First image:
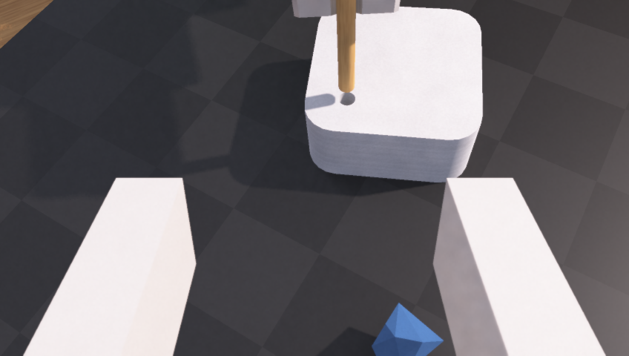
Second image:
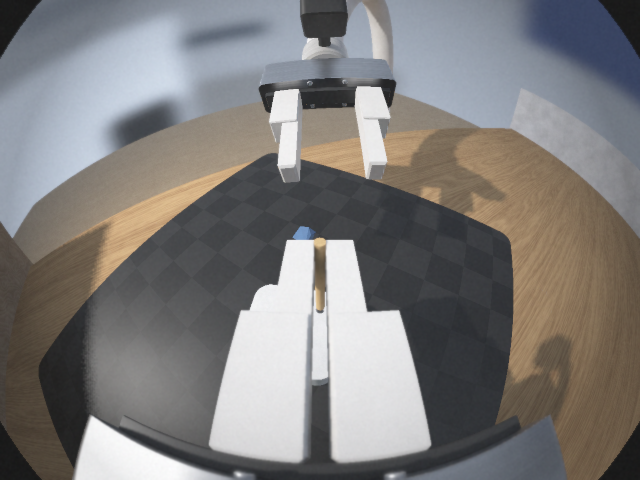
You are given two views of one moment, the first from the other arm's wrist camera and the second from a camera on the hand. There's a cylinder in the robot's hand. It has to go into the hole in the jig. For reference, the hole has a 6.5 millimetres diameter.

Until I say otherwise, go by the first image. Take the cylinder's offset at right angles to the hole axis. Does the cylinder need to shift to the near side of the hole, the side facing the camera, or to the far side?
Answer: near

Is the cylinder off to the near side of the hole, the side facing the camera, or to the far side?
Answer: far

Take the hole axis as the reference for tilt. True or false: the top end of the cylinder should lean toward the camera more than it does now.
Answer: False

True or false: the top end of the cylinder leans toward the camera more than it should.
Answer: True
